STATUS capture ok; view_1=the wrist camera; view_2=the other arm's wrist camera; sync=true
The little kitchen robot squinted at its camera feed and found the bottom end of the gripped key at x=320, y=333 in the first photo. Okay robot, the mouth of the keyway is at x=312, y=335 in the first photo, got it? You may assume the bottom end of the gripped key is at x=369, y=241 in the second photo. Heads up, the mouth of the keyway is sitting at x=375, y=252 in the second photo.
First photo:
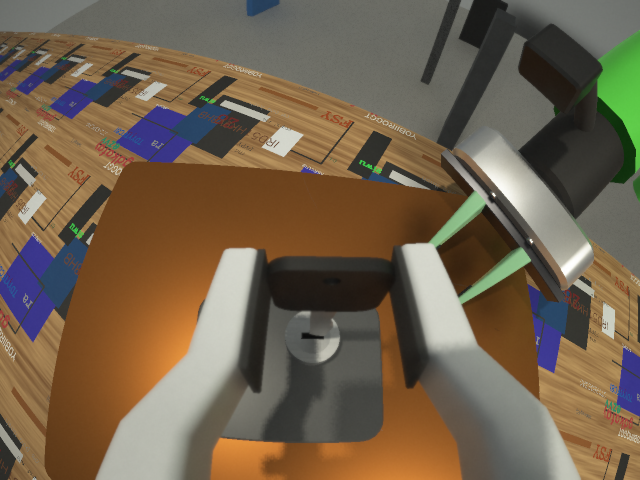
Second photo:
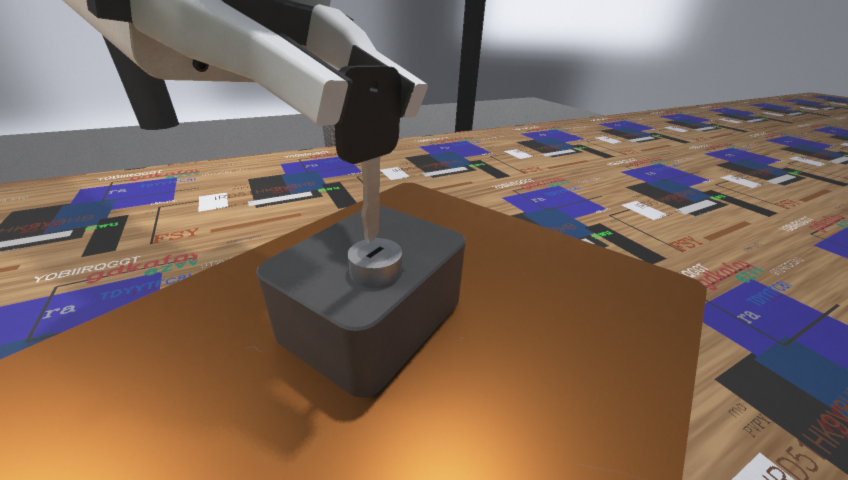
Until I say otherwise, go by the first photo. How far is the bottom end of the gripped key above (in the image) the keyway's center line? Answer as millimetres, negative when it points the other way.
0
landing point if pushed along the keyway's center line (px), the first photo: x=319, y=336
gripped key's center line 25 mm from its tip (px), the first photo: x=324, y=314
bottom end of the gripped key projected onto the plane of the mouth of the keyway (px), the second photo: x=370, y=255
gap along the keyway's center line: 7 mm

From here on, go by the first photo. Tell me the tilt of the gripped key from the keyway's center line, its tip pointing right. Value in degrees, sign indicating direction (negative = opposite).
+3.0

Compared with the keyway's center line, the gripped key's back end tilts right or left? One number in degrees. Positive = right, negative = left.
-3.0
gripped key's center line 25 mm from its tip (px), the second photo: x=369, y=180

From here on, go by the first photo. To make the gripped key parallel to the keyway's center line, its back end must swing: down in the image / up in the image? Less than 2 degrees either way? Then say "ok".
ok
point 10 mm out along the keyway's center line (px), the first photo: x=314, y=330
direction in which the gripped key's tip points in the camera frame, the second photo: [-0.08, 0.85, 0.52]
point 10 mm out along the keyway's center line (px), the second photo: x=374, y=231

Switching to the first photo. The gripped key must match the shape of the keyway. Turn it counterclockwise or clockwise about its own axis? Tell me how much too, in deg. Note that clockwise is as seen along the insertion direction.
0.0 degrees
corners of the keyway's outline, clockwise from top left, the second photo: x=365, y=256, x=379, y=246, x=384, y=248, x=370, y=258
